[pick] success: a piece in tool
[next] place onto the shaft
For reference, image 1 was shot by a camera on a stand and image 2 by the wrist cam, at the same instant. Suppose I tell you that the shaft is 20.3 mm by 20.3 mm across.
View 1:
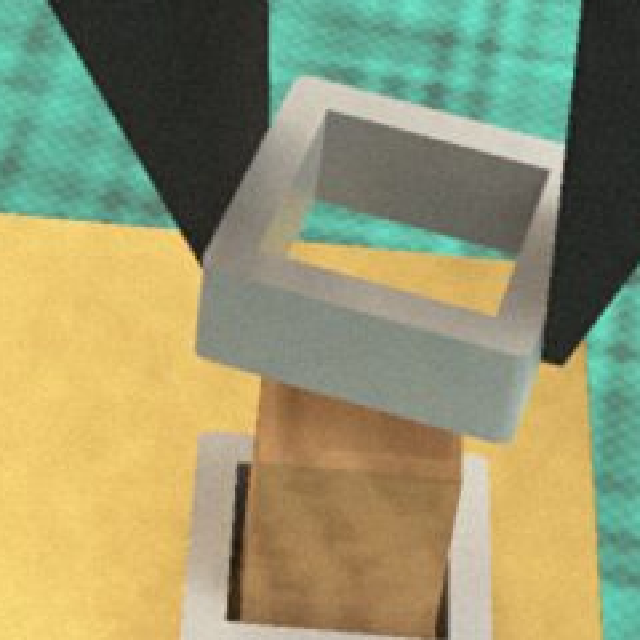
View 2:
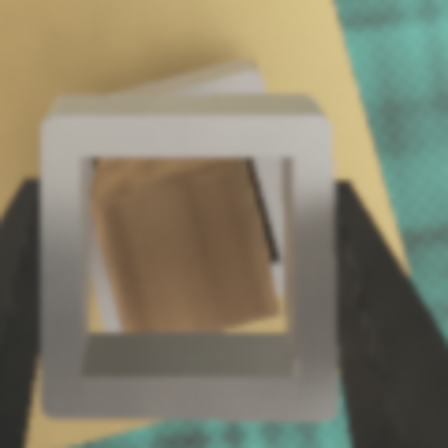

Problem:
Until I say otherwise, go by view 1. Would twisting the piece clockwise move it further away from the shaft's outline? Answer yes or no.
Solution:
Yes
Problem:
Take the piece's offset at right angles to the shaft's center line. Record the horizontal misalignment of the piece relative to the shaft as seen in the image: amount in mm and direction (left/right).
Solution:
1.4 mm right
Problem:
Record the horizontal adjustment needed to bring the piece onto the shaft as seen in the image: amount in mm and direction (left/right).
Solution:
1.4 mm left
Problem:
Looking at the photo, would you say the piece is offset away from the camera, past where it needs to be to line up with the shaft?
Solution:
Yes
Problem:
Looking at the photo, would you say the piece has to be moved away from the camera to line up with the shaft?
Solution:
No
